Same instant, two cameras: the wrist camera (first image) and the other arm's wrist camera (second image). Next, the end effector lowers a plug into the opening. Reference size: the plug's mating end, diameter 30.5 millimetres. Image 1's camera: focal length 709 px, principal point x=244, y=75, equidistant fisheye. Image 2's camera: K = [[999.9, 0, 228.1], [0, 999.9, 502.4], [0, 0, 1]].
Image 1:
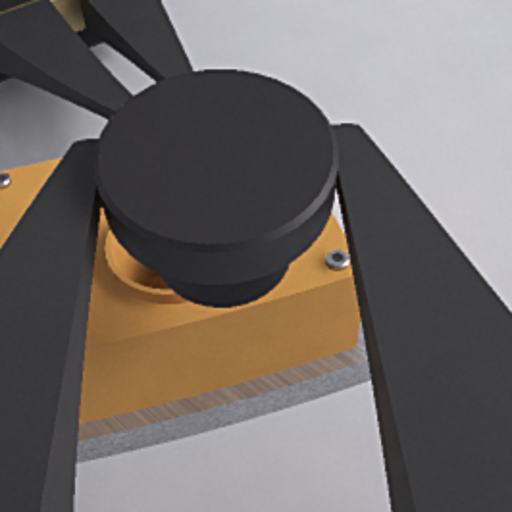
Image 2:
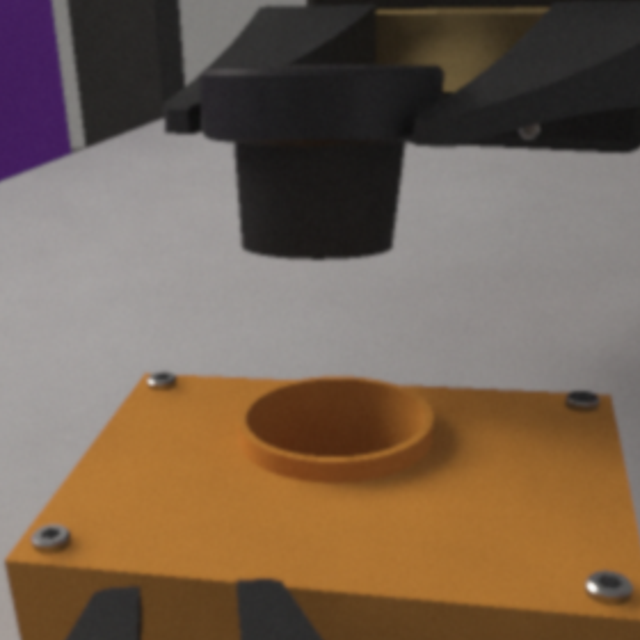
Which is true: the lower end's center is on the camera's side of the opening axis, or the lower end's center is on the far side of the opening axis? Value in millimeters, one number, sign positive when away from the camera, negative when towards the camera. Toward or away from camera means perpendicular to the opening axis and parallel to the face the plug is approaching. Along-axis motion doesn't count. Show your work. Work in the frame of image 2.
Image 2: lower end at x=316, y=245, opening at x=334, y=415
Image 1: lower end at x=223, y=248, opening at x=172, y=240
Let g be the gap along the axis, d the offset away from image 2's camera, and s the offset to the right in image 2
s ≈ -3.0 mm
In image 2 it looks 31.8 mm out along the axis: 0.9 g + 0.44 d = 31.8
In image 1 it looks -3.3 mm out along the axis: 0.68 g - 0.71 d - 0.19 s = -3.3
Solving: g = 22.3 mm, d = 26.8 mm
Answer: 26.8
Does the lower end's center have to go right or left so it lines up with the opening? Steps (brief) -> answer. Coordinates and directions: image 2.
Lower end at x=316, y=245, opening at x=334, y=415
Gap along the axis ≈ 22.3 mm
Pushed straight in, it lands at x=317, y=356
Its miss has a component of 16.2 px left
Scale that way ≈ 5.35 px/mm
Offset = 16.2 / 5.35 = 3.0 mm
Answer: Right
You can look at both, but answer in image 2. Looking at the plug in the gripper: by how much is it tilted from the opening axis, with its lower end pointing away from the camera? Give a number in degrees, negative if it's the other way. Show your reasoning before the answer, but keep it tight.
If it were straight, the plug would be seen about 73° from end-on
It's seen about 80° from end-on
Its back end leans 80 - 73 = 7° away from the camera, so its lower end points towards the camera
Answer: -7
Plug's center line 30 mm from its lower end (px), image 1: x=215, y=150
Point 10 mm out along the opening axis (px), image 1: x=167, y=213
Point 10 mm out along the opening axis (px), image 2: x=334, y=362
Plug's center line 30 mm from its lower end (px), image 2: x=321, y=72
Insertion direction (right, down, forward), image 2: [0.06, 0.86, 0.51]
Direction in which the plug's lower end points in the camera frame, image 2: [0.01, 0.91, 0.41]
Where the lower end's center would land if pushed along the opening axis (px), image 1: x=229, y=312
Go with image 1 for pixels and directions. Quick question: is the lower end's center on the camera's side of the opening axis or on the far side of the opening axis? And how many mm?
Camera's side, 24.5 mm
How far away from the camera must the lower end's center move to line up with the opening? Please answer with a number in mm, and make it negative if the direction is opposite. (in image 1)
24.5
